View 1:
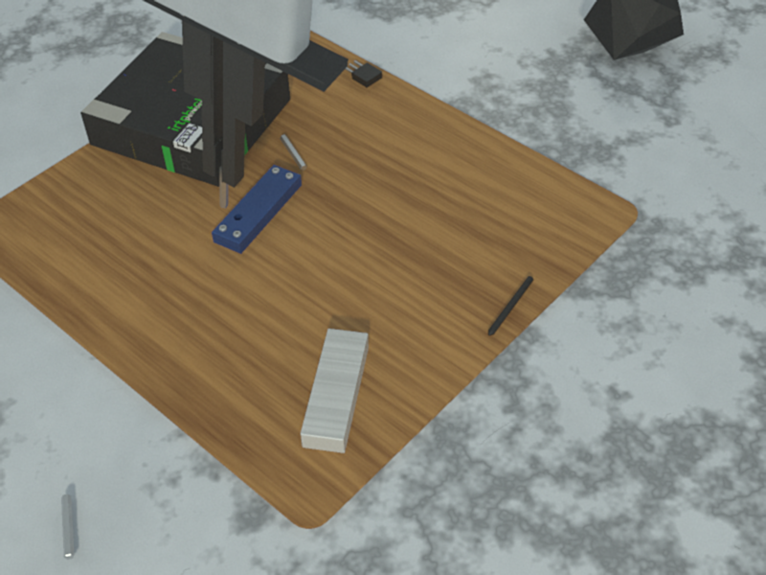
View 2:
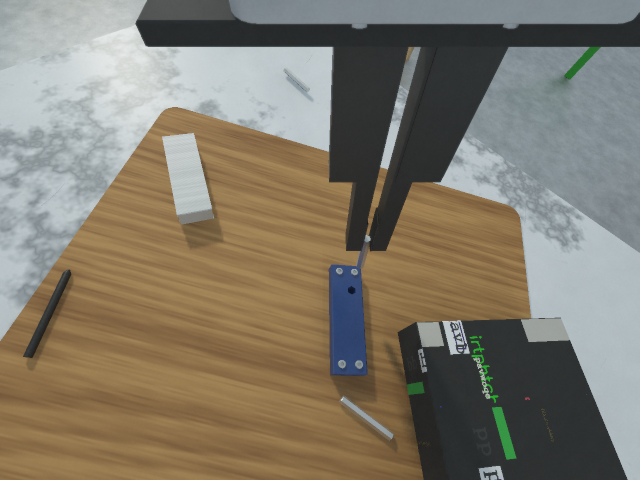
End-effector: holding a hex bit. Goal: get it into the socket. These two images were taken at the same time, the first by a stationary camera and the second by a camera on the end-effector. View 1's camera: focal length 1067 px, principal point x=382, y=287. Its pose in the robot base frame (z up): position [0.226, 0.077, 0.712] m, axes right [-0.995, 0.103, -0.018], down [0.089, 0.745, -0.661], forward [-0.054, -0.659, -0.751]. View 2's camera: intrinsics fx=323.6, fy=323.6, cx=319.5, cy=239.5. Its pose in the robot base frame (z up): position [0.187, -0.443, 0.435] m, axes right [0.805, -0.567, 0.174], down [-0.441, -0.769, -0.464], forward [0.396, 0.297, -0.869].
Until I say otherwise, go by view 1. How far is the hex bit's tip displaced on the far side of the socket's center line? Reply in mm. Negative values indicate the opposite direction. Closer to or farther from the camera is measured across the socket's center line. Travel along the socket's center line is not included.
-7.0
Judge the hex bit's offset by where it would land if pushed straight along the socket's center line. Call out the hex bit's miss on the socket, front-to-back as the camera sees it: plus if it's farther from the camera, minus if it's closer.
-7.0 mm
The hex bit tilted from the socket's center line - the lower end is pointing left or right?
left
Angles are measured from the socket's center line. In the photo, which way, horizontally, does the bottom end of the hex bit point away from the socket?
Left
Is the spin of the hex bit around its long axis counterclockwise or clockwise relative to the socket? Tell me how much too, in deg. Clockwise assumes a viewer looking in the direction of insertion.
Unclear from this view: somewhere between 16° clockwise and 15° counterclockwise. A closer look or another angle would help.
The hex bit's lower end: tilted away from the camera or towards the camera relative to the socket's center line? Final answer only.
away
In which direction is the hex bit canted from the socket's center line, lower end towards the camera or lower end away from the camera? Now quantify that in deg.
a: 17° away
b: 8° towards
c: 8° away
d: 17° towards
c
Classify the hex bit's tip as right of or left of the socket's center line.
left
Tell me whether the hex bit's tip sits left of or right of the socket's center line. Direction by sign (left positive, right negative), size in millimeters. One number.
7.5
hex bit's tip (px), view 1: x=223, y=205
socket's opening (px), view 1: x=238, y=217
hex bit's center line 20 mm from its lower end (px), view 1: x=223, y=184
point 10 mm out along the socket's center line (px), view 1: x=236, y=206
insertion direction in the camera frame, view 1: [0.02, 0.66, 0.75]
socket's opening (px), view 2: x=351, y=290
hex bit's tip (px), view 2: x=359, y=265
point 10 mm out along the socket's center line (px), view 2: x=355, y=285
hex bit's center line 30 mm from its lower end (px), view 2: x=365, y=243
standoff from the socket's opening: 18.7 mm
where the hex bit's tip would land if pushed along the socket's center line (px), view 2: x=352, y=276
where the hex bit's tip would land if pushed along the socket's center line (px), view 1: x=227, y=226
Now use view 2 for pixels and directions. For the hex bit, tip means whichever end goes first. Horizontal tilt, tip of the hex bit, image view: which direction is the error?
Right
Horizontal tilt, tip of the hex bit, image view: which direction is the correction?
Left
